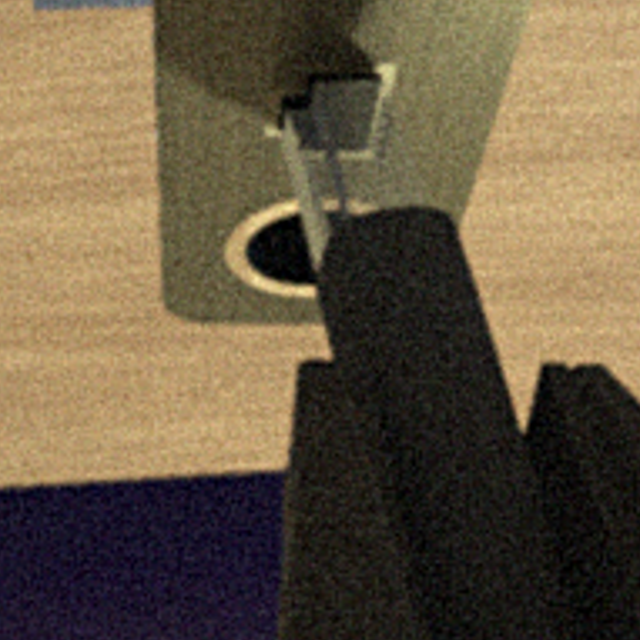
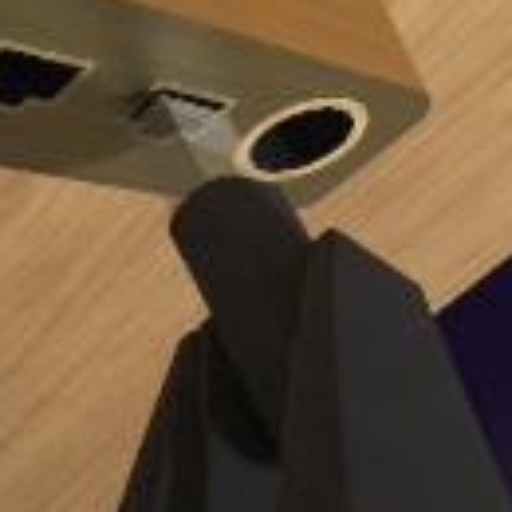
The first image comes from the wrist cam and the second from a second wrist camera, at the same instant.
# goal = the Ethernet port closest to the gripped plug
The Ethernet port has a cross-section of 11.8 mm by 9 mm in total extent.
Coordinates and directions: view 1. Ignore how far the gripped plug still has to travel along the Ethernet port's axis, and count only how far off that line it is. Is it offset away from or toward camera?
Toward
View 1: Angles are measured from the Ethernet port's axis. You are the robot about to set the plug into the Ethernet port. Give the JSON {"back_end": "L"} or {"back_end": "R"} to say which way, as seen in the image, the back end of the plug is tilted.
{"back_end": "R"}
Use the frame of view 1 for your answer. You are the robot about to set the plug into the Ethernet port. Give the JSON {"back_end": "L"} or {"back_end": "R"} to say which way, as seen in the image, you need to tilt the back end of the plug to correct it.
{"back_end": "L"}
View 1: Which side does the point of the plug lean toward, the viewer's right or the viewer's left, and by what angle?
The viewer's left, 9°
